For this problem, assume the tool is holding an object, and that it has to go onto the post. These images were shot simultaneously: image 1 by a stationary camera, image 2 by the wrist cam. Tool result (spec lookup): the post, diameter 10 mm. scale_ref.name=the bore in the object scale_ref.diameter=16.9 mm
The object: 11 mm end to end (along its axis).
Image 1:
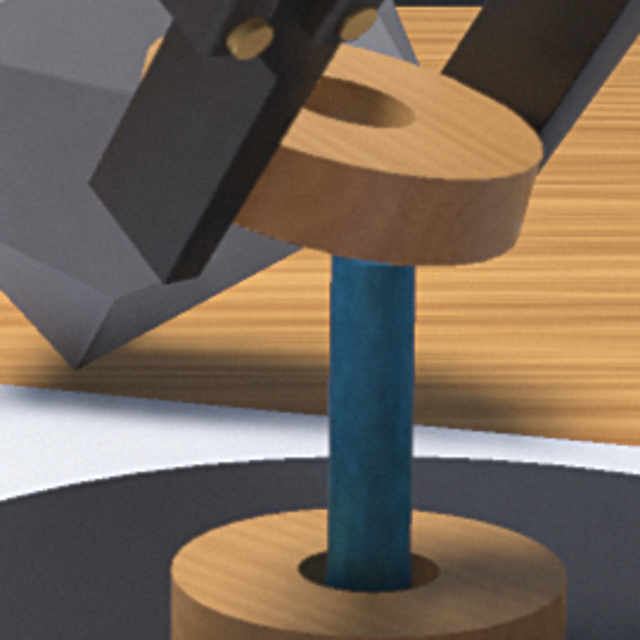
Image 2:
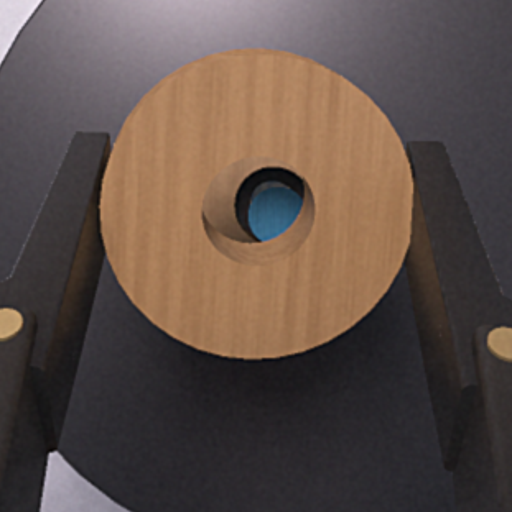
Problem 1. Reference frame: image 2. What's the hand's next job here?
Swing the object's tail end 5.3° left and 13.2° up in the image, pivoting on its leading end. Move the object 4 mm right and 4 mm down in the image. Then push it straight on.
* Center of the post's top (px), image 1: (373, 254)
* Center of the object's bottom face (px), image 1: (322, 186)
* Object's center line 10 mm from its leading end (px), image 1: (343, 105)
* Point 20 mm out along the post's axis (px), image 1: (375, 86)
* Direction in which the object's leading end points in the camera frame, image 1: [-0.23, 0.92, 0.31]
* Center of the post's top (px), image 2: (277, 216)
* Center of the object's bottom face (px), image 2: (252, 193)
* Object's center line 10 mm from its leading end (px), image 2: (258, 210)
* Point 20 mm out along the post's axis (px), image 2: (281, 224)
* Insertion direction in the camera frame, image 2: [0.05, 0.05, 1.00]
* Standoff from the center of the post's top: 8 mm
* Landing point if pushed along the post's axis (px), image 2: (252, 191)
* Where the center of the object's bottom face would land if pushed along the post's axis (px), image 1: (321, 254)
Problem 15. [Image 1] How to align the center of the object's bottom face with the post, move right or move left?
Right
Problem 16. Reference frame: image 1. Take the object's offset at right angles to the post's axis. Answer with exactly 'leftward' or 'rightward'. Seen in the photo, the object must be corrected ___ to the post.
rightward
